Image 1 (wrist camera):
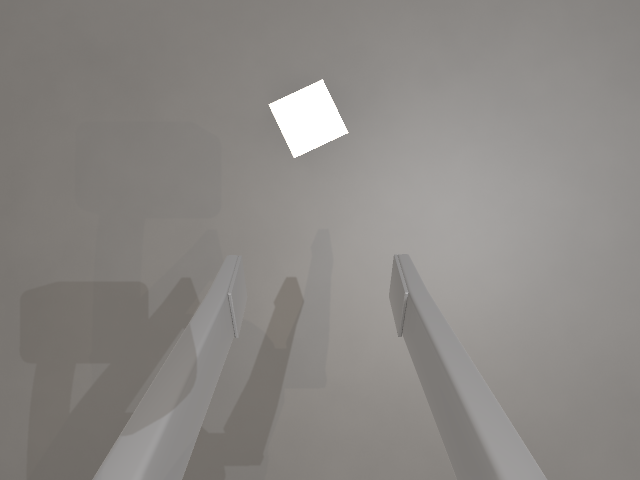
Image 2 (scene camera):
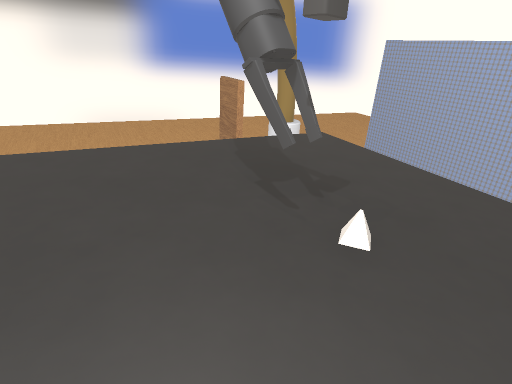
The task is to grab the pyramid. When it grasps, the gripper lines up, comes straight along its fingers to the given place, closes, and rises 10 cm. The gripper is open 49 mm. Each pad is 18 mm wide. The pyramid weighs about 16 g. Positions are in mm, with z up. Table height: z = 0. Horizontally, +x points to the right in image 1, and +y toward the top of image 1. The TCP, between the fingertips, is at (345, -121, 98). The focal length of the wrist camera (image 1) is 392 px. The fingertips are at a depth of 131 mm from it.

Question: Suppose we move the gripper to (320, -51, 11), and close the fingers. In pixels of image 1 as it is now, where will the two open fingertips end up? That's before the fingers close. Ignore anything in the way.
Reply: (229, 142) and (317, 141)

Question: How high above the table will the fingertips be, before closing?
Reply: 11 mm

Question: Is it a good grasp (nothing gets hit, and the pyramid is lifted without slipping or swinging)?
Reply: No
